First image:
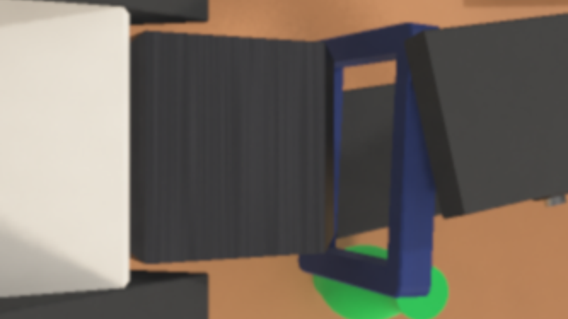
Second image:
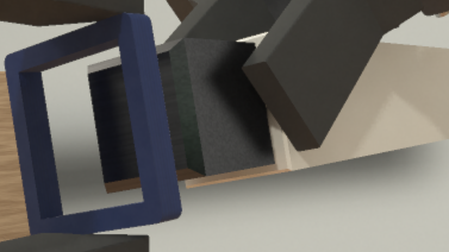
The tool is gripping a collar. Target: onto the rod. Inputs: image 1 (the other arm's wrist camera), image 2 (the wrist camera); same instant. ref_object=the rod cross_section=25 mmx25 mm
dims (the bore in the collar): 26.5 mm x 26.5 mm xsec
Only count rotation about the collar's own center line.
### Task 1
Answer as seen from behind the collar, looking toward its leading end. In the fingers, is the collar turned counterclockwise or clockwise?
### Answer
Counterclockwise
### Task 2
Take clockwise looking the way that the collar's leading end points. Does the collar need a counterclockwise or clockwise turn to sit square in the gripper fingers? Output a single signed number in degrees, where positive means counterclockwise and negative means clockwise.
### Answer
-8
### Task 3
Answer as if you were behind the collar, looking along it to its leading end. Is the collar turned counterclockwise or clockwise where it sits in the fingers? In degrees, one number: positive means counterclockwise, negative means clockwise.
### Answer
8
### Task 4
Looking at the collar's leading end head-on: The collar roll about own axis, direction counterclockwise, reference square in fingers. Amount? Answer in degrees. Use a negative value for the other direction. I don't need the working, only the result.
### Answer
-8
